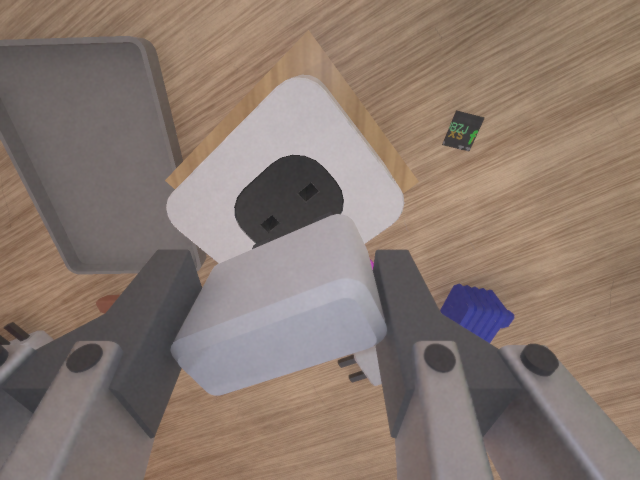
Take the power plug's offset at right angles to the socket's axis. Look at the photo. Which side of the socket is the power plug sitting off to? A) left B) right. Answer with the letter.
B

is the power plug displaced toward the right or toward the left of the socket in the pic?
toward the right

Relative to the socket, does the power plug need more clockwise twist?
No.

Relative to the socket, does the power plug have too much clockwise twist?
Yes.

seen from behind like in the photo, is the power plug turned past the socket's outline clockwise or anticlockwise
clockwise

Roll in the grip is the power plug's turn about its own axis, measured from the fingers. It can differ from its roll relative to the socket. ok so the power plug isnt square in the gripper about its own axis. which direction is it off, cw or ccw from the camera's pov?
ccw

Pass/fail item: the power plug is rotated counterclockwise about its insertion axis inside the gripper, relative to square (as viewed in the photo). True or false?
True

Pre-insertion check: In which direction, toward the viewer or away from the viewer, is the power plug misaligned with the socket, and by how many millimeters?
Toward the viewer, 6 mm

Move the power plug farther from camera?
Yes
